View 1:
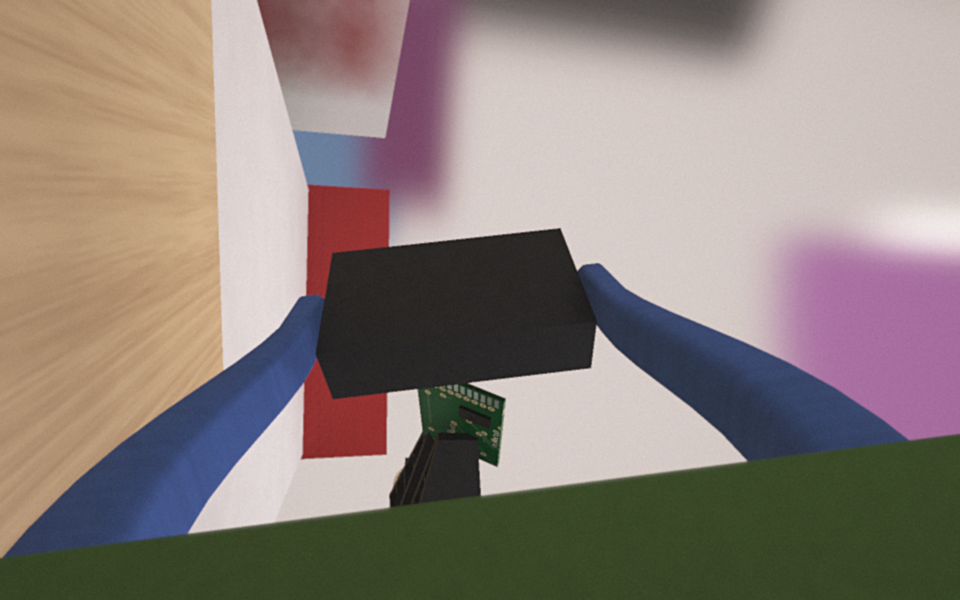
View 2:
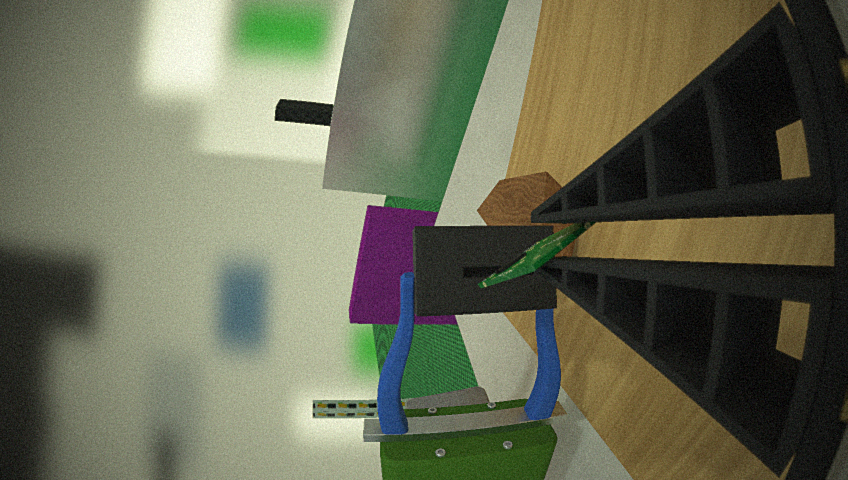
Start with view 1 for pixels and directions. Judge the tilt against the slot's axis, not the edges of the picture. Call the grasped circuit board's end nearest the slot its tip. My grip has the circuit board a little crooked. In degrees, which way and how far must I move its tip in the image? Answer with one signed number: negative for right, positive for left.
3.6°
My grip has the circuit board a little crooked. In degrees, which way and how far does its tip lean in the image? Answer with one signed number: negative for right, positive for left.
-3.6°
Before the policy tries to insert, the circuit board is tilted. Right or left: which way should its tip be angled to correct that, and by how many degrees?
Left, 3.6 degrees
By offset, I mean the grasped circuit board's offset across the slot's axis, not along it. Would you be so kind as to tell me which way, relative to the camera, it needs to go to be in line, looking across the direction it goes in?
Toward the camera
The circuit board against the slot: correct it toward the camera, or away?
toward the camera
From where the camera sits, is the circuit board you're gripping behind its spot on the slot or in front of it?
Behind
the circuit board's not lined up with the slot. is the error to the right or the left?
to the right
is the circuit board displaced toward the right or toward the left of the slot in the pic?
toward the right
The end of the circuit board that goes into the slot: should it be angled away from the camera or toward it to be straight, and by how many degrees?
Away from the camera, 6.4°
